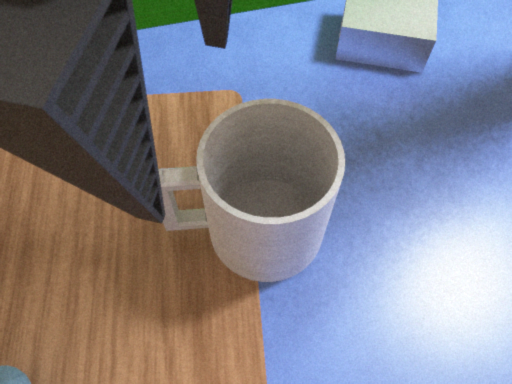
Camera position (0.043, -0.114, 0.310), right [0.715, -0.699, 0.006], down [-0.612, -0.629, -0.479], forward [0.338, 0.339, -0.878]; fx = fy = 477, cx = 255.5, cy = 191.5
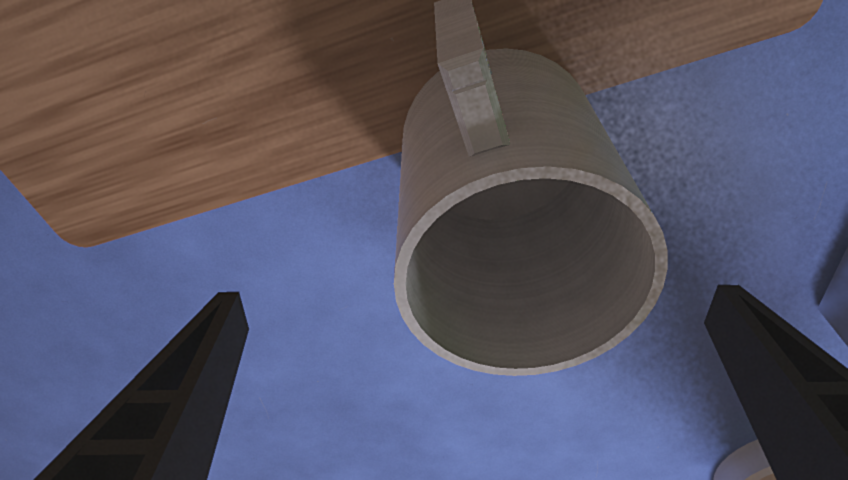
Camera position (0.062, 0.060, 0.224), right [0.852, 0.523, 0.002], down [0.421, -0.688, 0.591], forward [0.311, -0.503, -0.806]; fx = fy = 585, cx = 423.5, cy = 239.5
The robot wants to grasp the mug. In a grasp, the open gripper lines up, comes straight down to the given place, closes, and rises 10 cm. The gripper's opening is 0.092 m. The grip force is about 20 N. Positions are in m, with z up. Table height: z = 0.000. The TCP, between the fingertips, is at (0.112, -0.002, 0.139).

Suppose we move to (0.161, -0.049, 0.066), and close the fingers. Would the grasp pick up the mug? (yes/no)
no

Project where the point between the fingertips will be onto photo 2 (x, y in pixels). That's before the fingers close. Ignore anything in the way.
(499, 301)

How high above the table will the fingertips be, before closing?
0.066 m

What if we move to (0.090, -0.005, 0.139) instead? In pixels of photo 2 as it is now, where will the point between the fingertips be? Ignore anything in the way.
(369, 273)

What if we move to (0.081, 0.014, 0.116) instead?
(387, 117)

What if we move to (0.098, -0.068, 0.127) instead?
(287, 412)

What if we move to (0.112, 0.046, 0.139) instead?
(648, 116)

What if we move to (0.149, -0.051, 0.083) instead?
(470, 328)

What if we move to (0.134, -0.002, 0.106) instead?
(537, 251)

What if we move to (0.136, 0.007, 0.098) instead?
(562, 212)
